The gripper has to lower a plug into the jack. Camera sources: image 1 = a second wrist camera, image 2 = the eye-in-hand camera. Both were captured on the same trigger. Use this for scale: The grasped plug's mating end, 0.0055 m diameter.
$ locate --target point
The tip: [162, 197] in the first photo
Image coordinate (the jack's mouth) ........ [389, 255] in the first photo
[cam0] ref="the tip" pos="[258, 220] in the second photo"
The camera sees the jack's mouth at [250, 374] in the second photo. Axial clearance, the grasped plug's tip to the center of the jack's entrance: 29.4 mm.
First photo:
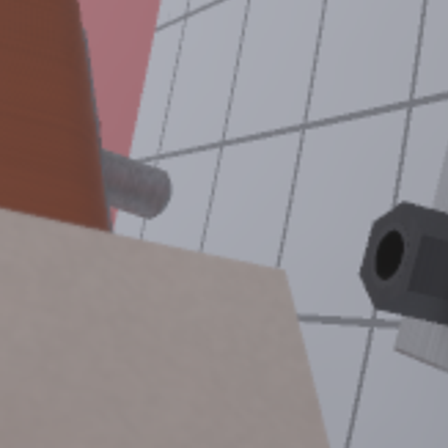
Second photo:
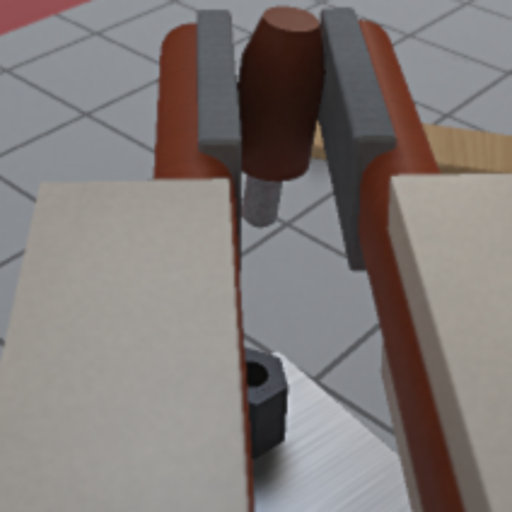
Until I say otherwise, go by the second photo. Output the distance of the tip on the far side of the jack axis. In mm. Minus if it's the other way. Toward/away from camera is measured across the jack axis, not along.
-0.1
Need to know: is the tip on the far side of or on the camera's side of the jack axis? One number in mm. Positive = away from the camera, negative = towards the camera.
-0.1
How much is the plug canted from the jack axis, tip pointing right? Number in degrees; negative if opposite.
-5
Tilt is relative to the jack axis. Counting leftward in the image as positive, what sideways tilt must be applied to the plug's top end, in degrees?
5°
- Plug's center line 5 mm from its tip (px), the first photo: [122, 183]
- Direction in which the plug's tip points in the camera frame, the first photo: [0.91, 0.33, 0.25]
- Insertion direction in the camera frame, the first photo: [0.94, 0.26, 0.20]
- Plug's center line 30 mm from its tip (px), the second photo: [287, 43]
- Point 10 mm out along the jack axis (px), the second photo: [252, 323]
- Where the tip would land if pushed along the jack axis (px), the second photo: [250, 375]
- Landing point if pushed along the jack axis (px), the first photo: [389, 255]
